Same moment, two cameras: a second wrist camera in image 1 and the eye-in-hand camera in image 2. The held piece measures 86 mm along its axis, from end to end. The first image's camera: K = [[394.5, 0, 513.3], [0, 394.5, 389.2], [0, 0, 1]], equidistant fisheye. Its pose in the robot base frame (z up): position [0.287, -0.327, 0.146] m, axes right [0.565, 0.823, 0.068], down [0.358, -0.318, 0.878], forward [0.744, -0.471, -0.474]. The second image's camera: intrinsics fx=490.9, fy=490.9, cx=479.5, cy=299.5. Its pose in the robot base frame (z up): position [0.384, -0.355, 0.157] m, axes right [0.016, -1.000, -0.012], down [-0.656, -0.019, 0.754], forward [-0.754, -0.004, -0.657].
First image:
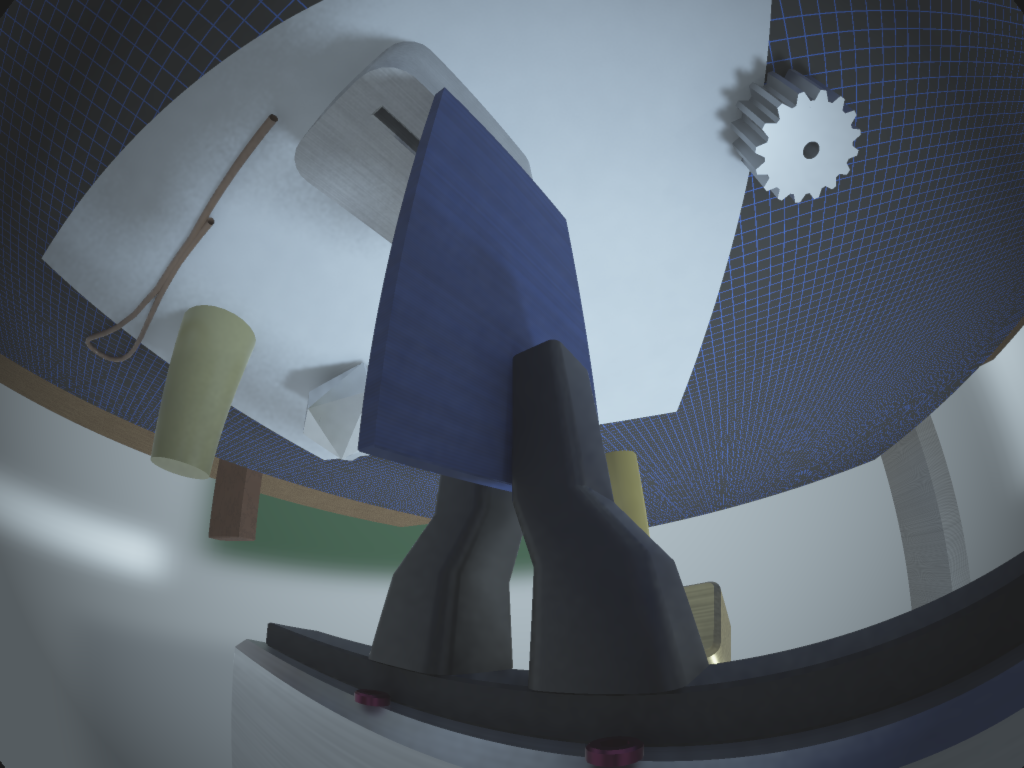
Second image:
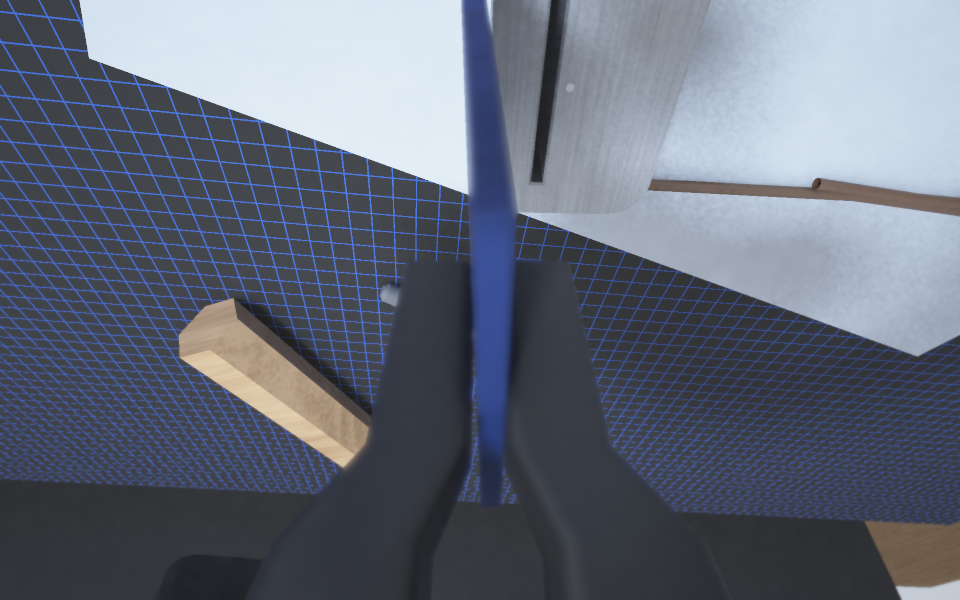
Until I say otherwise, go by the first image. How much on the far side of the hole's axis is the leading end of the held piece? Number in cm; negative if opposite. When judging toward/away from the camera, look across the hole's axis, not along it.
-0.74

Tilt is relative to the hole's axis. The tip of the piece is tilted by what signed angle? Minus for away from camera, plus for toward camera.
+2.6°

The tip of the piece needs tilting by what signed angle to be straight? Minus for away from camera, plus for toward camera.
-2.6°

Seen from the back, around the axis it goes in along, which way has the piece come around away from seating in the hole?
Counterclockwise

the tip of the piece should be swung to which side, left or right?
left

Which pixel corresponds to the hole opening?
(445, 173)

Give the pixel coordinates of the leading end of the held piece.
(509, 160)

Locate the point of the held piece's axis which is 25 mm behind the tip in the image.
(512, 215)

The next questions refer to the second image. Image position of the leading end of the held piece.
(470, 73)

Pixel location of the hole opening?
(548, 86)

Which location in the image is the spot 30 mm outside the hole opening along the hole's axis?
(560, 156)

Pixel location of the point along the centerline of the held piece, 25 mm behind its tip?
(474, 130)

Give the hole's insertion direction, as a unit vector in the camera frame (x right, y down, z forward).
[0.01, -0.75, 0.66]

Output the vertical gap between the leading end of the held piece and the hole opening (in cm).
0.57

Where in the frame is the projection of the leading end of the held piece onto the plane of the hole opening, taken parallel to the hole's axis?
(471, 62)

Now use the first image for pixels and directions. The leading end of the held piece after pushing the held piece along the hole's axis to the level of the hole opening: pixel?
(507, 151)

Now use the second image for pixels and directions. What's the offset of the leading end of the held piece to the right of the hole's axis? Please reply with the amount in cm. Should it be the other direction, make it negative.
-1.79
